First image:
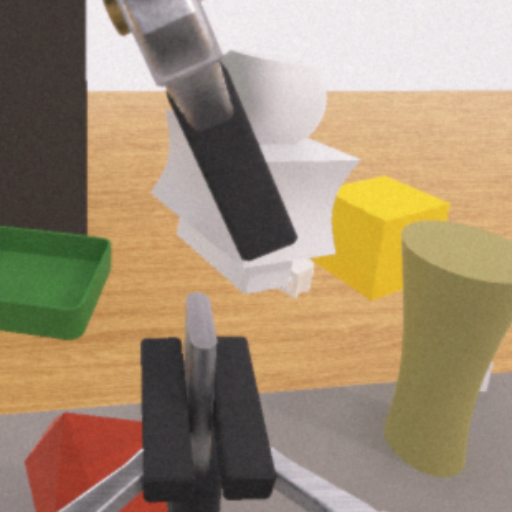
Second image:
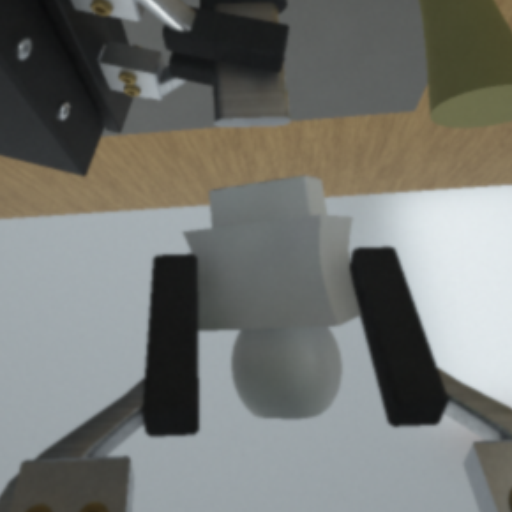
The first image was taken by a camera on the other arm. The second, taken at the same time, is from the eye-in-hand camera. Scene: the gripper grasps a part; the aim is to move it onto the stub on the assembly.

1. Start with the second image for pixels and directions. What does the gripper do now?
Tilt the part's rear end 2° left and 9° towards the camera, pivoting on its leading end. Twist it 29° clockwise, as seen from its rear end. Move the part 1.6 mm left and 5.5 mm towards the camera. Then slide it straight on.
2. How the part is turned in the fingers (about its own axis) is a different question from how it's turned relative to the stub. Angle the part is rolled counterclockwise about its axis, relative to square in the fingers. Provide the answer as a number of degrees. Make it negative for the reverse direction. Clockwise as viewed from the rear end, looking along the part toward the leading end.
29
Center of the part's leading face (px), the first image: [228, 258]
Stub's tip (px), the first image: [200, 318]
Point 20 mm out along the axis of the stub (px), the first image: [204, 231]
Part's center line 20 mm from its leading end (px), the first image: [248, 167]
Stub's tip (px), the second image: [252, 122]
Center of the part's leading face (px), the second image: [264, 184]
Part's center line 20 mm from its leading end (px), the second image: [276, 282]
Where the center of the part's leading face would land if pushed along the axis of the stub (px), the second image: [260, 130]
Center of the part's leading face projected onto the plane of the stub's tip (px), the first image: [224, 312]
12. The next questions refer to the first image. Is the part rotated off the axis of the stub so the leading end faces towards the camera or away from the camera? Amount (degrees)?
4° towards
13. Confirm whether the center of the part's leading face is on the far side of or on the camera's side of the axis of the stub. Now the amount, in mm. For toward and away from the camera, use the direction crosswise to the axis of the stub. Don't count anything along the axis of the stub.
2.9 mm to the far side
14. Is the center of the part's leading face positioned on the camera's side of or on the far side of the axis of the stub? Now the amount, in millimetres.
2.9 mm to the far side
